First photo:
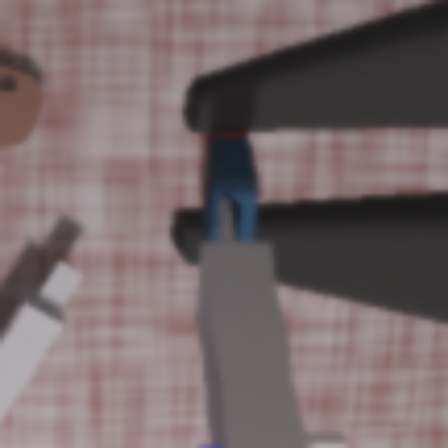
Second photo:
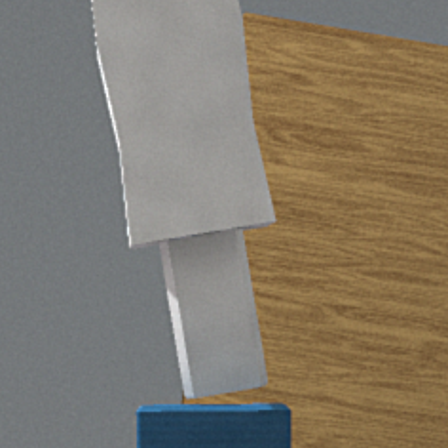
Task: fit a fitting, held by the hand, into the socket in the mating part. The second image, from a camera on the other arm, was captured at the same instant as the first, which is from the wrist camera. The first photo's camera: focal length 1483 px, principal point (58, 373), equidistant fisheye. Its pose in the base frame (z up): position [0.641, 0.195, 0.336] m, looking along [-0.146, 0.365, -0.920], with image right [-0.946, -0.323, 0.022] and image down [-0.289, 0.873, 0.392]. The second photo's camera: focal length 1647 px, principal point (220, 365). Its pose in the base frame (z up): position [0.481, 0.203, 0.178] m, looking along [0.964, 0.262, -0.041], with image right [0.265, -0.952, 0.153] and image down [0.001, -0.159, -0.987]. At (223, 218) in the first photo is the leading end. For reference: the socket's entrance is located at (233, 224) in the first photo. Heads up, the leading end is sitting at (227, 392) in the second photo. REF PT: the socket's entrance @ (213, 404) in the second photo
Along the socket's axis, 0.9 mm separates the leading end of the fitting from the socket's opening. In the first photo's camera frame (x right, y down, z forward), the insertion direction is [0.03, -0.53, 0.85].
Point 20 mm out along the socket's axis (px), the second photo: (210, 139)
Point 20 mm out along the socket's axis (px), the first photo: (247, 308)
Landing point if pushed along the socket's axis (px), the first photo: (222, 215)
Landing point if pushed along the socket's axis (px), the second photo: (227, 404)
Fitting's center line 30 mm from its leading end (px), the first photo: (248, 390)
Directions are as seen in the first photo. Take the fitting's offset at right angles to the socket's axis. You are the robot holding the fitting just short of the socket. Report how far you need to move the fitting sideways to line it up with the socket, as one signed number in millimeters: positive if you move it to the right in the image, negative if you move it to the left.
+1.1 mm
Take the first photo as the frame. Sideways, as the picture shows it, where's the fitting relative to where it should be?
Too far left
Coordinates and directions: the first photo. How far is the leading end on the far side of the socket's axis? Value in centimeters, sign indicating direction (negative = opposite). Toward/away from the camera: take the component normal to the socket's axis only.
-0.14
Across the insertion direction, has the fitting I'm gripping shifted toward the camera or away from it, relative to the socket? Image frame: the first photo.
It has shifted toward the camera.
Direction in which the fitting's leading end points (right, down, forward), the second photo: [0.17, 0.99, 0.04]
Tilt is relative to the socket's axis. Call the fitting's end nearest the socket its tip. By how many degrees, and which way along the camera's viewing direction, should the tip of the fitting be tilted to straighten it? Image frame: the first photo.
9° away from the camera
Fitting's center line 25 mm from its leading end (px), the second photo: (172, 67)
